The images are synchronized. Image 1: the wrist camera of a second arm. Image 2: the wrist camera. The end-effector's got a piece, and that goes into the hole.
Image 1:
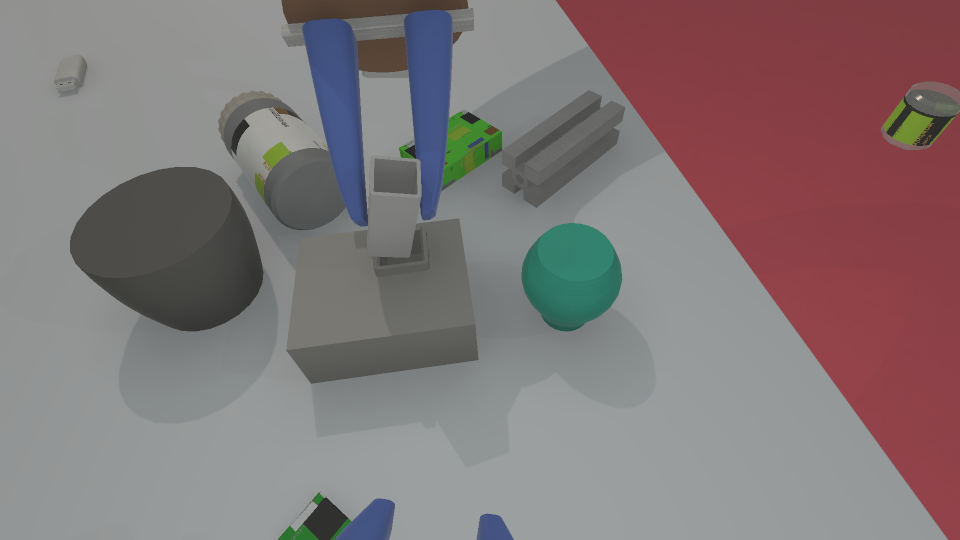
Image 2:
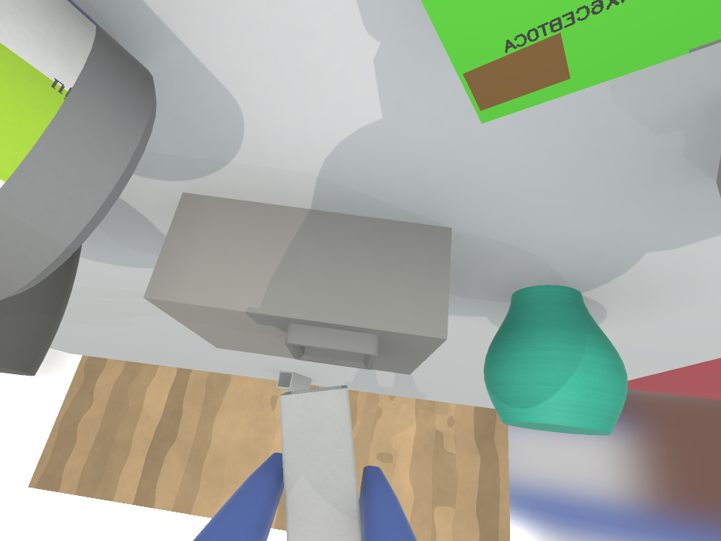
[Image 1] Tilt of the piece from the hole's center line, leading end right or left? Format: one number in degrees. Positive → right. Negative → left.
-12
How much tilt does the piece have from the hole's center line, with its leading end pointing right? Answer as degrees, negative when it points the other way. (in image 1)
-12
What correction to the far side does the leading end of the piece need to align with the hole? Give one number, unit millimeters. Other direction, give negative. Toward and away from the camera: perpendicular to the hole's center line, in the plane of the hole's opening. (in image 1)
3.0
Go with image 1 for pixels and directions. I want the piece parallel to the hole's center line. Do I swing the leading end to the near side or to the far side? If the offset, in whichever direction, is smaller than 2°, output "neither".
Near side
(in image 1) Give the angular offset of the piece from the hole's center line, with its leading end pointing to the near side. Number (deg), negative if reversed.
-11
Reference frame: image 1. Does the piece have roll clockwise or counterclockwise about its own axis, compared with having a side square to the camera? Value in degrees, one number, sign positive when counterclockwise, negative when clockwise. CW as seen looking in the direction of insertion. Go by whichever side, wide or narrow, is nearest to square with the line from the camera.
5
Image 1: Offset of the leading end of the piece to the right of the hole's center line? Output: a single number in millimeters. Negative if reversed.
-4.4
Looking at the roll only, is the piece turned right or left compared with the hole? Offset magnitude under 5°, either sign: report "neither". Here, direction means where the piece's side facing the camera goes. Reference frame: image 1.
neither
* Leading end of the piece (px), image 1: (388, 239)
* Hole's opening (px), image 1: (400, 245)
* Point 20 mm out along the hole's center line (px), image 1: (392, 217)
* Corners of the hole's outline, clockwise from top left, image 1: (379, 233), (419, 228), (421, 258), (379, 264)
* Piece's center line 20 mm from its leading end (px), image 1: (391, 214)
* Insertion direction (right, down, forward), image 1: [0.04, 0.61, 0.79]
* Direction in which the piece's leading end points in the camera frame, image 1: [-0.22, 0.49, 0.84]
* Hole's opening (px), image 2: (332, 357)
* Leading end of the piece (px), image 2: (315, 390)
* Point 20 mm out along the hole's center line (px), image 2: (321, 425)
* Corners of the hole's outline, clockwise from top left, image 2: (295, 346), (366, 355), (363, 367), (303, 359)
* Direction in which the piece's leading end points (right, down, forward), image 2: [-0.11, -0.97, 0.24]
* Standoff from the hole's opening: 9.9 mm
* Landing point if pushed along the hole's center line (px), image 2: (320, 358)
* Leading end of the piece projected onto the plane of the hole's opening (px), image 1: (392, 252)
